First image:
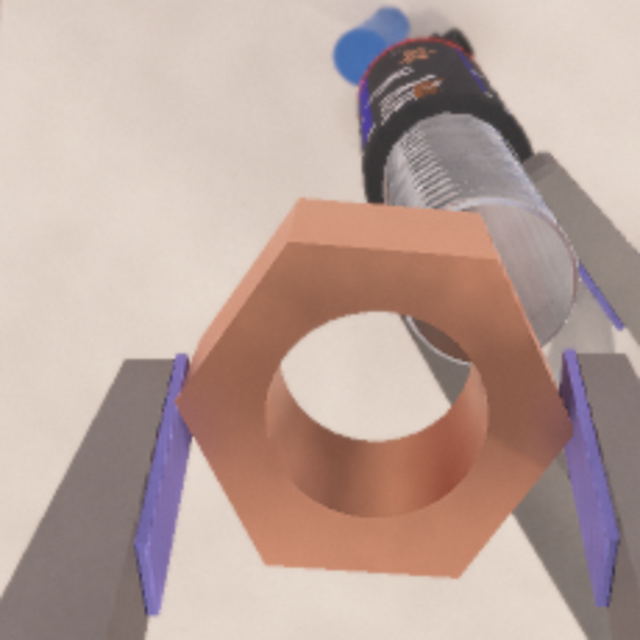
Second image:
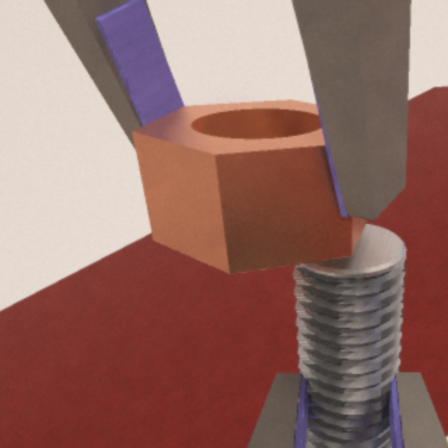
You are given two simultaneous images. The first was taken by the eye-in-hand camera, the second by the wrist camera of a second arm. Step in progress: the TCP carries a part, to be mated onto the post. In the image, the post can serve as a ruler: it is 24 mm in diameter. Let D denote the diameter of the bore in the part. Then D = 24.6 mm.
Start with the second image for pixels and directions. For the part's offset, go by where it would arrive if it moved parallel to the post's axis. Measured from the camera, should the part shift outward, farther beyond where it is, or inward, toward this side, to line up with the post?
Inward
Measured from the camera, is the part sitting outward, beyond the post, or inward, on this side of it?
Outward
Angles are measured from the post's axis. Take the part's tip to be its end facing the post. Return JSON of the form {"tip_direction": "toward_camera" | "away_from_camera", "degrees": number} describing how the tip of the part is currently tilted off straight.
{"tip_direction": "toward_camera", "degrees": 2}
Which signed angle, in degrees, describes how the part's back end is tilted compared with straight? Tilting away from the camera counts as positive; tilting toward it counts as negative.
+2°
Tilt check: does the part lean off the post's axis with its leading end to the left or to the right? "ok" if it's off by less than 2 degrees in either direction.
ok
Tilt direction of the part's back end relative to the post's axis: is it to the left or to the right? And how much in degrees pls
0 degrees
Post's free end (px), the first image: (489, 285)
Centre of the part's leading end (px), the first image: (376, 351)
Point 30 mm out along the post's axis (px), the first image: (524, 382)
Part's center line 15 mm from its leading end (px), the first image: (376, 398)
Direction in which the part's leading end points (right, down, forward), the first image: [-0.04, -0.27, 0.96]
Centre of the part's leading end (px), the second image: (268, 227)
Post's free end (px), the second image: (349, 244)
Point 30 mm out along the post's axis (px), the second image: (348, 86)
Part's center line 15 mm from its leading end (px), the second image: (262, 152)
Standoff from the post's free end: 2.7 mm
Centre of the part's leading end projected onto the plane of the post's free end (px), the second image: (269, 239)
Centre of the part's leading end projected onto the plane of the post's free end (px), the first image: (375, 343)
